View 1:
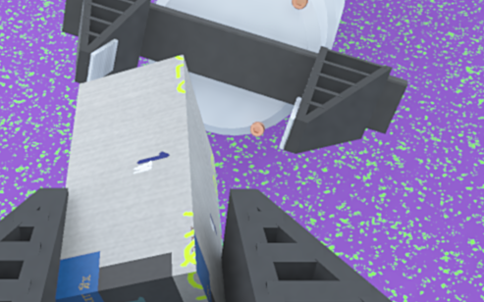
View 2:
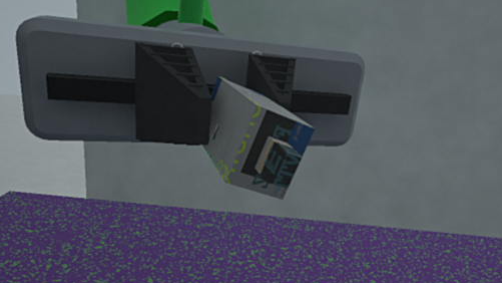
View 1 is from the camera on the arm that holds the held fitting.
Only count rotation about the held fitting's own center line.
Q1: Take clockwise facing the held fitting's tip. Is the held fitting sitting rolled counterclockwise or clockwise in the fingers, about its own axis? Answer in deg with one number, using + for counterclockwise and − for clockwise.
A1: -18
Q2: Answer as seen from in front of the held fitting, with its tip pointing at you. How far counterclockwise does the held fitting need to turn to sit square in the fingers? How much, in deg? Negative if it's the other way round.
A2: 18
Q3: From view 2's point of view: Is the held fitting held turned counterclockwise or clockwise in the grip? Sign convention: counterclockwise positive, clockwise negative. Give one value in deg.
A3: -18
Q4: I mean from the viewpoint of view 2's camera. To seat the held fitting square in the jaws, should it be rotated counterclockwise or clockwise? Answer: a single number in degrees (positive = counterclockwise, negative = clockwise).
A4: 18
